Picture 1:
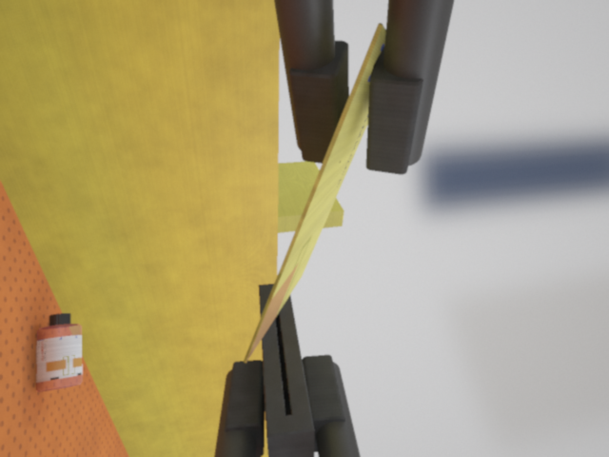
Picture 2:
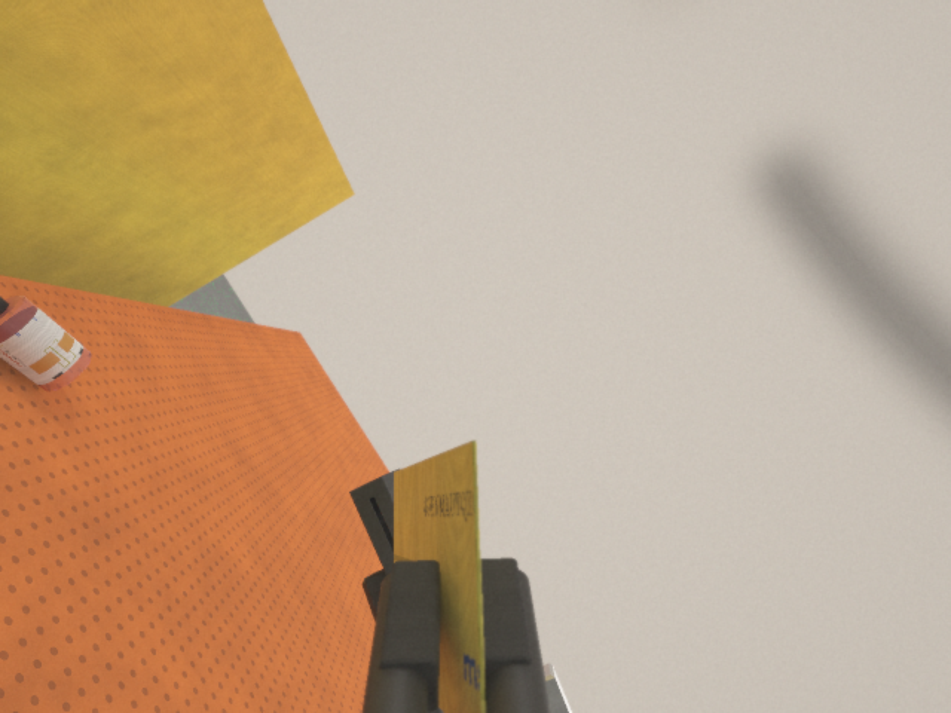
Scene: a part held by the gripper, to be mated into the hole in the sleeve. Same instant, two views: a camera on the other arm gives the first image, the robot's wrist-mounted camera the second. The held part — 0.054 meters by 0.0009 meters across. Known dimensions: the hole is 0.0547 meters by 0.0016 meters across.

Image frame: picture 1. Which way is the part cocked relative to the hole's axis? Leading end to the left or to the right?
left
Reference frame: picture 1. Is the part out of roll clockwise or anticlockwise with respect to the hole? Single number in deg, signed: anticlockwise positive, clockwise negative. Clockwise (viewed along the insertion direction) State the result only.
-25
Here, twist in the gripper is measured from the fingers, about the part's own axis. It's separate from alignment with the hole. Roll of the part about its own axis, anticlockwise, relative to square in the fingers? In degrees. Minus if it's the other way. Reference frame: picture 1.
1
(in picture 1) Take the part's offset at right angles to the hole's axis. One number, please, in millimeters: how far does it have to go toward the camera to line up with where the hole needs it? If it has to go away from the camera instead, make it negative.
+7.2 mm
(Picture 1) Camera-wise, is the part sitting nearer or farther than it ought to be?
farther
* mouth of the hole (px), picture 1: [280, 340]
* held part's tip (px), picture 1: [278, 311]
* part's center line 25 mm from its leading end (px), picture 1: [304, 249]
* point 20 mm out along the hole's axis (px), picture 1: [277, 290]
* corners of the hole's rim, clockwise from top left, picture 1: [272, 291], [276, 291], [291, 411], [285, 412]
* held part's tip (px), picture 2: [394, 559]
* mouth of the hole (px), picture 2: [406, 576]
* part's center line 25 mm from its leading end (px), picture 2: [410, 565]
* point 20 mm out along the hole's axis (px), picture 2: [396, 592]
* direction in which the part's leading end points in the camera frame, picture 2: [-0.30, 0.25, 0.92]
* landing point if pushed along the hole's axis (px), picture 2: [397, 555]
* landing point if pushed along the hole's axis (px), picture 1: [278, 325]
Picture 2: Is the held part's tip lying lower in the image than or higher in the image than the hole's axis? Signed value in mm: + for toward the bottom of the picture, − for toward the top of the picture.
-6.5
